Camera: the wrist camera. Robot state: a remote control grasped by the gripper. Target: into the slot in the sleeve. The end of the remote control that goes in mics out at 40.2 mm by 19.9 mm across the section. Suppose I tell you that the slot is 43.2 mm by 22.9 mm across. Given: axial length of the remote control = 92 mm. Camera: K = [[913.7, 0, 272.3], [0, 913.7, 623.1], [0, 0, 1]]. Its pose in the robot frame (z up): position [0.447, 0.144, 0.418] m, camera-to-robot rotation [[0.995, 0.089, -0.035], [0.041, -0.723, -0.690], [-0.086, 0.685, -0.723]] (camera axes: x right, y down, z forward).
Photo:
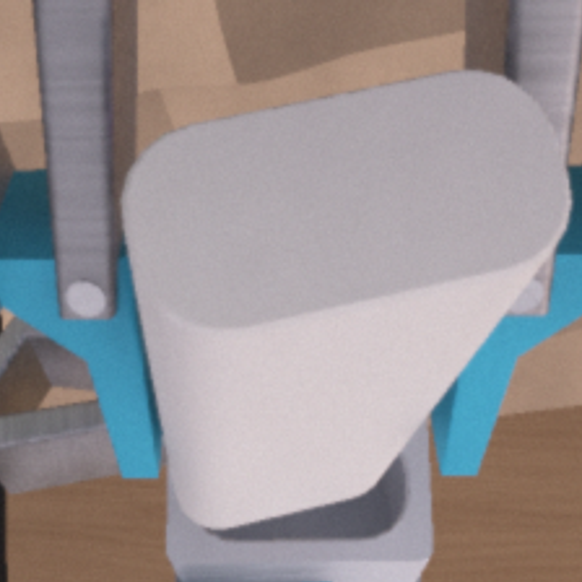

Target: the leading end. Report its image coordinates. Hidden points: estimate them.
(277, 462)
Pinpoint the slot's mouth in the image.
(298, 483)
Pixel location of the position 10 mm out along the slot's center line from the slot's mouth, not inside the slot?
(299, 465)
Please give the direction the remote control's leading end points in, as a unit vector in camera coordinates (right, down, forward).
[-0.06, 0.08, 0.99]
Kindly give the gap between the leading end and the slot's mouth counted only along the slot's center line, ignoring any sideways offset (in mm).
12.1 mm
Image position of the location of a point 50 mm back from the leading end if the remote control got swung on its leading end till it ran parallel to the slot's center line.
(273, 329)
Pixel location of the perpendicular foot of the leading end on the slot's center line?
(299, 461)
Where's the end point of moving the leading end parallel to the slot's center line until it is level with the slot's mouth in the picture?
(278, 484)
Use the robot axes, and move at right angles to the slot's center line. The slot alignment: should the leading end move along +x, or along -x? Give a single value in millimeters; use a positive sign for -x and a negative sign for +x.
-4.0
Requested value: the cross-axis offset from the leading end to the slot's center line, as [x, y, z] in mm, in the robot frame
[4.0, 0.3, -0.4]
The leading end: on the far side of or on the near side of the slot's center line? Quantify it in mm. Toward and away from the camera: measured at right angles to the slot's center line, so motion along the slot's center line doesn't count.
near side, 0.2 mm
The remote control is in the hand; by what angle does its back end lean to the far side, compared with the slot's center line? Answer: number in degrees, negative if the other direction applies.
-6.3
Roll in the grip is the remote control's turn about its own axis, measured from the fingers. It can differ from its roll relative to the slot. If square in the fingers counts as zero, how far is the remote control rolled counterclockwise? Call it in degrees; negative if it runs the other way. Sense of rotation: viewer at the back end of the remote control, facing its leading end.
14.0
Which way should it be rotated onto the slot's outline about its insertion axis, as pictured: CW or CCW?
CW
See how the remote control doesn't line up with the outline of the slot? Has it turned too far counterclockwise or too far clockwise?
counterclockwise
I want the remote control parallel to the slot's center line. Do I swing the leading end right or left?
right
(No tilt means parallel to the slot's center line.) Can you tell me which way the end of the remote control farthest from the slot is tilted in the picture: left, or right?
Right
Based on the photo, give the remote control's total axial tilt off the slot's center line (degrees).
7.9 degrees
